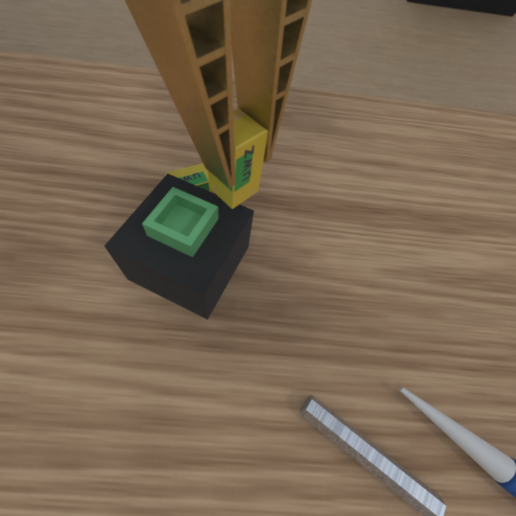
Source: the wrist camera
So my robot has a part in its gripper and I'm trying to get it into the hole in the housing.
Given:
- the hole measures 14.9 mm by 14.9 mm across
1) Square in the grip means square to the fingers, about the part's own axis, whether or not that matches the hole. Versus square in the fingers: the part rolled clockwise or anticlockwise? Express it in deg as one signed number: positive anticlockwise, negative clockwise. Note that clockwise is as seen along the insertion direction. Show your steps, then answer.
Across its bottom, its midline runs from [221, 198] to [245, 182]
Square in the fingers, that would run from [221, 198] to [245, 182]
So it's rolled about 0°
So: 0

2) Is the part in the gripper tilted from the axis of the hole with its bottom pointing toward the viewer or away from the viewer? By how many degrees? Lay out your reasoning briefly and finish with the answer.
If it were straight, the part would be seen about 42° from end-on
It's seen about 41° from end-on
Its rear end leans 42 - 41 = 1° toward the viewer, so its bottom points away from the viewer
So: 1 degree away

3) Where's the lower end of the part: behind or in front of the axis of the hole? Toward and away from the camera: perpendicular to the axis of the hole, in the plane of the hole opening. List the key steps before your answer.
Bottom at [233, 190], hole at [181, 214]
Gap along the axis ≈ 2.0 mm
Pushed straight in, it lands at [233, 193]
Its miss has a component of 19.1 px away from the viewer
Scale that way ≈ 1.96 px/mm
Offset = 19.1 / 1.96 = 9.7 mm
So: behind

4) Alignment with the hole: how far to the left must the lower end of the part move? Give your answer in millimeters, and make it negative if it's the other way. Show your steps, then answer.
Bottom at [233, 190], hole at [181, 214]
Gap along the axis ≈ 2.0 mm
Pushed straight in, it lands at [233, 193]
Its miss has a component of 53.5 px to the right
Scale that way ≈ 2.51 px/mm
Offset = 53.5 / 2.51 = 21.3 mm
So: 21.3

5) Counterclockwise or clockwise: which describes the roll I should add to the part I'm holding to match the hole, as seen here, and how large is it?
Counterclockwise, 21°.

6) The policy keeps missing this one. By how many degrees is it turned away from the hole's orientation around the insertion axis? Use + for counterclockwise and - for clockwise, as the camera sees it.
-21°

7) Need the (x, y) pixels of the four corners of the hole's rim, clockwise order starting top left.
[175, 194], [207, 208], [187, 236], [153, 221]

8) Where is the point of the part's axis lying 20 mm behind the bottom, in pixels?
[235, 151]
